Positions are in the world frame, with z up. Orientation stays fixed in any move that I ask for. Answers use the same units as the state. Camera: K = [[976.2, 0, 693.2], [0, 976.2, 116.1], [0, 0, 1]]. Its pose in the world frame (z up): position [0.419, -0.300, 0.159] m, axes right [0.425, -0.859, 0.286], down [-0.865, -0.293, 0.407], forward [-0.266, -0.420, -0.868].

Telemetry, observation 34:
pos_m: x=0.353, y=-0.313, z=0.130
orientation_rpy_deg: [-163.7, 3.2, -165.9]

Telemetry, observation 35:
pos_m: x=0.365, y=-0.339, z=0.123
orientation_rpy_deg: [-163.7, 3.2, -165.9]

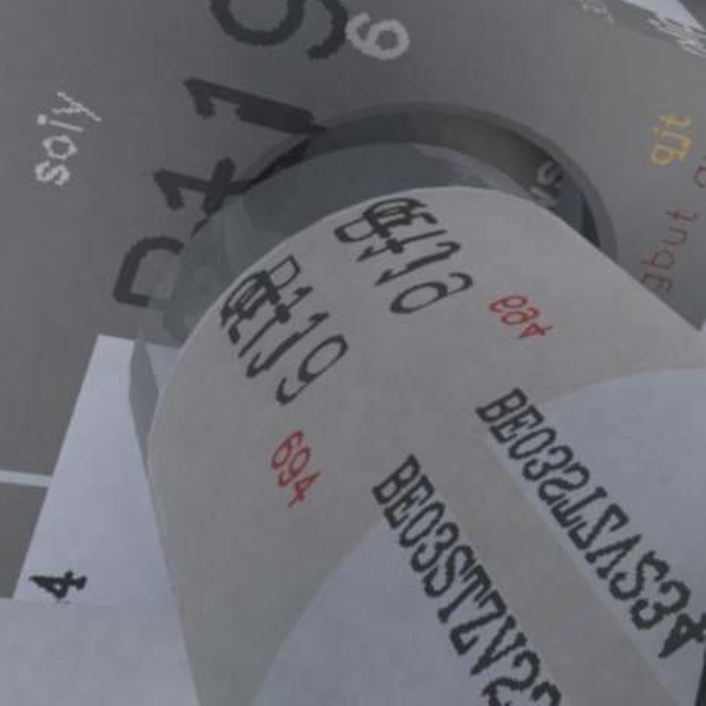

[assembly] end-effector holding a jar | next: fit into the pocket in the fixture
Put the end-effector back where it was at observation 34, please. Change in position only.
x=-0.012, y=0.026, z=0.007

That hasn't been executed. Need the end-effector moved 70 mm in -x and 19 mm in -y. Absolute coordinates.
x=0.295, y=-0.358, z=0.123

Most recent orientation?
[-163.7, 3.2, -165.9]
